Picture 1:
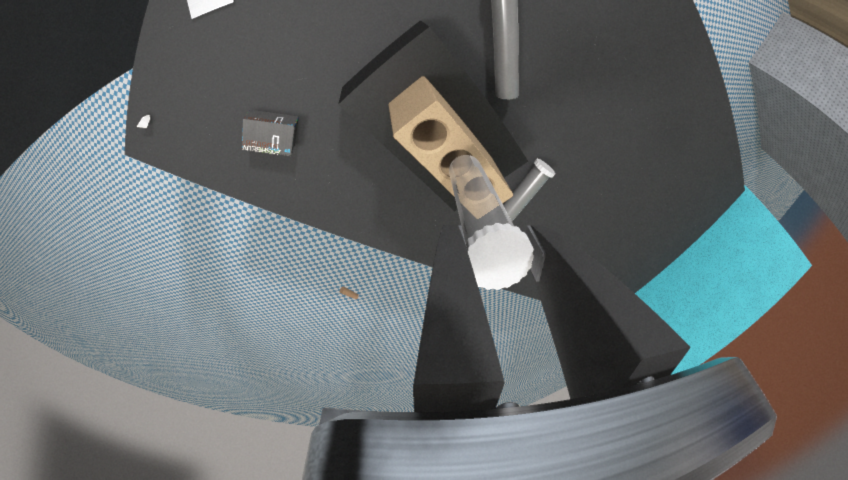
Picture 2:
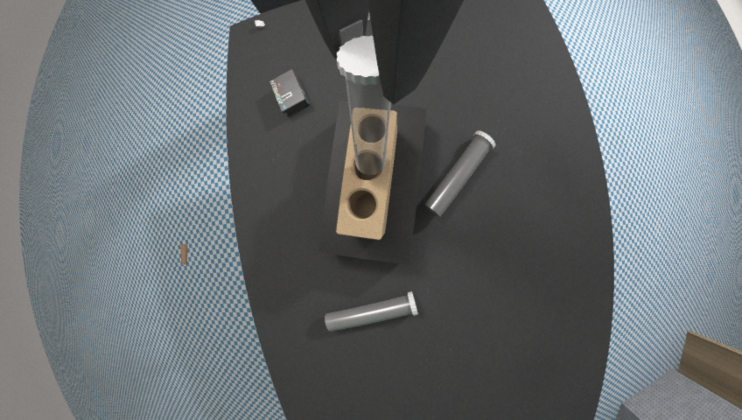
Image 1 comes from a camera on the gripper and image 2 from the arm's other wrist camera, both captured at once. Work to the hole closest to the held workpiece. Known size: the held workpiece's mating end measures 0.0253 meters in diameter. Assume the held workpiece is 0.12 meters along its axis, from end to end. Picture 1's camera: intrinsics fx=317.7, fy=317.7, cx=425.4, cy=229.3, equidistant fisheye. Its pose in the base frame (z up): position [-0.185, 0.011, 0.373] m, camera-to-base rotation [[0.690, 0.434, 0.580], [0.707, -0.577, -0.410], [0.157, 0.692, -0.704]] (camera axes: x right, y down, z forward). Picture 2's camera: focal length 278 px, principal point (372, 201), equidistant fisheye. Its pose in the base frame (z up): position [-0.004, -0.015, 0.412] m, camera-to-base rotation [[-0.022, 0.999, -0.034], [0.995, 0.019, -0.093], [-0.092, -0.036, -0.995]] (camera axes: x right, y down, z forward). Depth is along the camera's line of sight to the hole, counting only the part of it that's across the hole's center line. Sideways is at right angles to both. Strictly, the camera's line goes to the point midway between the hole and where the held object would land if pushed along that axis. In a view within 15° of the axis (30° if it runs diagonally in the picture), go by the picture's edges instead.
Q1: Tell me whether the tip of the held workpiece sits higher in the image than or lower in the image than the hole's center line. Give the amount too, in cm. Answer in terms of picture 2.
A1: 0.08 cm higher
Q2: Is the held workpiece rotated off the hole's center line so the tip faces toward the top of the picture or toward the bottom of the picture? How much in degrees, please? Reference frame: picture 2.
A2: 16 degrees down
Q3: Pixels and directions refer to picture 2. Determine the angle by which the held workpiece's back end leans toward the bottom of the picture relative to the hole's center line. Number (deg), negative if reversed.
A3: -16
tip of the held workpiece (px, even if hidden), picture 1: (465, 170)
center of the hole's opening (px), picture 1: (456, 165)
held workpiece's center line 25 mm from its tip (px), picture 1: (469, 182)
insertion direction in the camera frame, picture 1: [-0.16, -0.69, 0.70]
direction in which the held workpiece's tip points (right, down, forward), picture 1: [-0.01, -0.49, 0.87]
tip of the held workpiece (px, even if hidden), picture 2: (370, 162)
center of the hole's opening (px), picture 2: (366, 165)
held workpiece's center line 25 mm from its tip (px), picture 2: (370, 147)
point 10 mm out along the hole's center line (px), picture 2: (365, 164)
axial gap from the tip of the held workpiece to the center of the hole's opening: 1.42 cm
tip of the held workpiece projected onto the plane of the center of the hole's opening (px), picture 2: (372, 164)
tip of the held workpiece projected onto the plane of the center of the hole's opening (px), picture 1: (460, 160)
